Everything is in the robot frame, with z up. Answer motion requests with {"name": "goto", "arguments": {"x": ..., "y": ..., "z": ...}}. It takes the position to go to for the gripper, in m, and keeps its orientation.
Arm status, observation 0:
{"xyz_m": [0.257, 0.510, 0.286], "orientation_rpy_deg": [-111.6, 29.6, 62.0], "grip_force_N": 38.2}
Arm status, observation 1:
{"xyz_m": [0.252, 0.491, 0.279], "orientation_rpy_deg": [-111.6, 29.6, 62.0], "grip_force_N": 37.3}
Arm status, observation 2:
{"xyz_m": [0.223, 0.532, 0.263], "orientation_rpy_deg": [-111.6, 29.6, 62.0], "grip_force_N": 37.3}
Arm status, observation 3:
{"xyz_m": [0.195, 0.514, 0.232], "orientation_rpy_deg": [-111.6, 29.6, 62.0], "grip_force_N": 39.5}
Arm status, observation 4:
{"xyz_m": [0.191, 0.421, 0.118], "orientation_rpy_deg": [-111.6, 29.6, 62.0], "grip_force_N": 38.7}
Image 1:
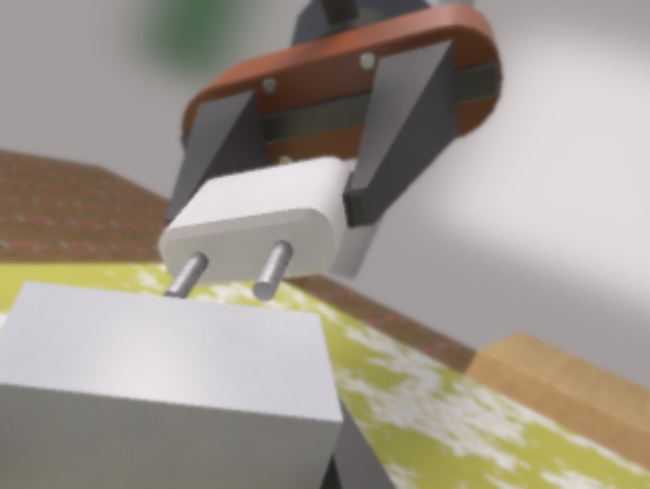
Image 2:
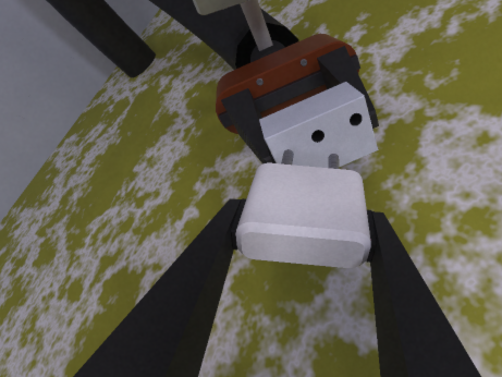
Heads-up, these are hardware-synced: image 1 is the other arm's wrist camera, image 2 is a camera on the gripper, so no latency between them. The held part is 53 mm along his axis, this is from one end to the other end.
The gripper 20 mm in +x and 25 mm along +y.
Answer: {"name": "goto", "arguments": {"x": 0.211, "y": 0.446, "z": 0.118}}
